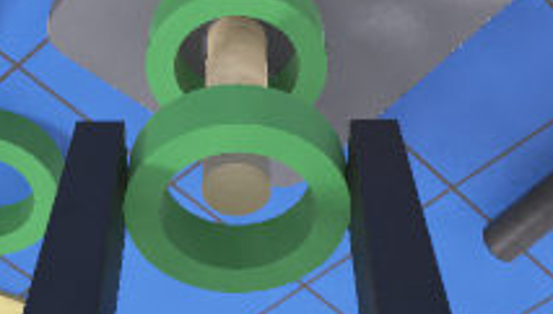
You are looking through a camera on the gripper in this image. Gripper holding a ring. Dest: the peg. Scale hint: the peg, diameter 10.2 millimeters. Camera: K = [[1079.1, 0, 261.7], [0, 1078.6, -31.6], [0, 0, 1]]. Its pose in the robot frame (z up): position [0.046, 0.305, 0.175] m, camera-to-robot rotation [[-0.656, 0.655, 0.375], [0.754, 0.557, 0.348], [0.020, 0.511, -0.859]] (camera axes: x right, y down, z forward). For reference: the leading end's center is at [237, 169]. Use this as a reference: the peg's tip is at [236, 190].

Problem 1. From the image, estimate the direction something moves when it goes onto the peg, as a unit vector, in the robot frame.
[0.00, 0.00, -1.00]

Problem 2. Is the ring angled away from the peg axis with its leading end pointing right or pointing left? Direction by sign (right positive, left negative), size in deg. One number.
0

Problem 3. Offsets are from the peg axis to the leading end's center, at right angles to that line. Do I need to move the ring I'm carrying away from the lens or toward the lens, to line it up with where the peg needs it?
I need to move it away from the lens.

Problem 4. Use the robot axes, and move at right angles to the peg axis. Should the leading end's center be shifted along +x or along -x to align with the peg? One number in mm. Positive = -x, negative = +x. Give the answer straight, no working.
-3.8

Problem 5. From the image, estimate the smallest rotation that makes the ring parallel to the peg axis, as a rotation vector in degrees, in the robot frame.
[0, 0, 0]

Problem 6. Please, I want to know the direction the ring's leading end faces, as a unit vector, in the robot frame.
[0.00, 0.00, -1.00]

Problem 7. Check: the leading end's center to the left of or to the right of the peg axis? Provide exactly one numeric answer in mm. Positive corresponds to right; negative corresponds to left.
0.1
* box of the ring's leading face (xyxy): [129, 82, 344, 247]
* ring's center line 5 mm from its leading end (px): [237, 193]
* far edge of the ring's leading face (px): [237, 247]
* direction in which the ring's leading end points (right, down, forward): [-0.02, -0.51, 0.86]
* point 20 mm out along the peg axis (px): [236, 296]
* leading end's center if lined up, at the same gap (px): [236, 194]
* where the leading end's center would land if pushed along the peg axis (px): [237, 164]
